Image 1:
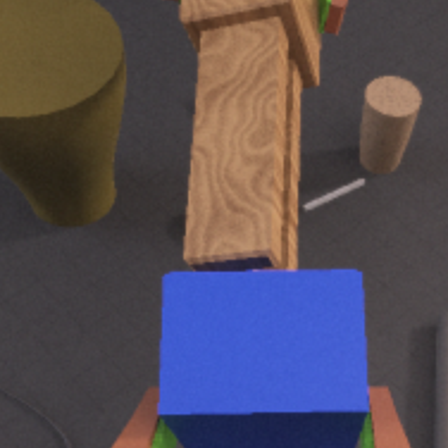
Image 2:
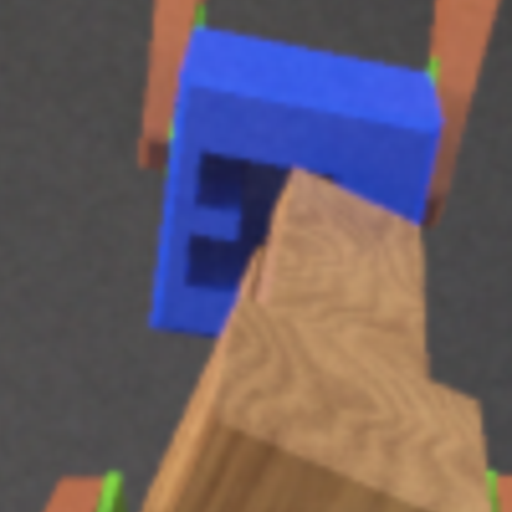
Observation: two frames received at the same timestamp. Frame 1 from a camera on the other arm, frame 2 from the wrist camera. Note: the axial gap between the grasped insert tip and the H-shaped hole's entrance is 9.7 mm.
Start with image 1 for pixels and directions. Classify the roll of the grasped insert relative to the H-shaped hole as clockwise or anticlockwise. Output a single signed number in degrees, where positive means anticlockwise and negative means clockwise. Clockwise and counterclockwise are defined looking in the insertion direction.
-14.6

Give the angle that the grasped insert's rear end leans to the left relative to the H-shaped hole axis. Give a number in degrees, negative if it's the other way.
-2.5

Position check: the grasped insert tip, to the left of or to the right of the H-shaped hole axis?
Left

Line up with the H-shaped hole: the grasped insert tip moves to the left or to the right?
Right
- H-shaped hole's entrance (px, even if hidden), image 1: [288, 312]
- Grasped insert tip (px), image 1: [241, 279]
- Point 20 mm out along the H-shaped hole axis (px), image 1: [287, 249]
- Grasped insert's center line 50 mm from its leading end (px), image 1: [249, 130]
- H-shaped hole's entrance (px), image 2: [261, 232]
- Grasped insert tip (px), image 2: [330, 254]
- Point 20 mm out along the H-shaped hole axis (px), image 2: [257, 270]
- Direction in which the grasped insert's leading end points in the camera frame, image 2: [-0.01, -0.54, 0.84]
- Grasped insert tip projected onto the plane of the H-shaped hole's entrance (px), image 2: [329, 236]
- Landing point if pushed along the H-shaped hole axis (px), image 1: [241, 310]

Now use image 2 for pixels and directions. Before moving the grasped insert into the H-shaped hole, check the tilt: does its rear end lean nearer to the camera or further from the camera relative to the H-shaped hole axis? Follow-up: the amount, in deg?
Nearer, 0.1°
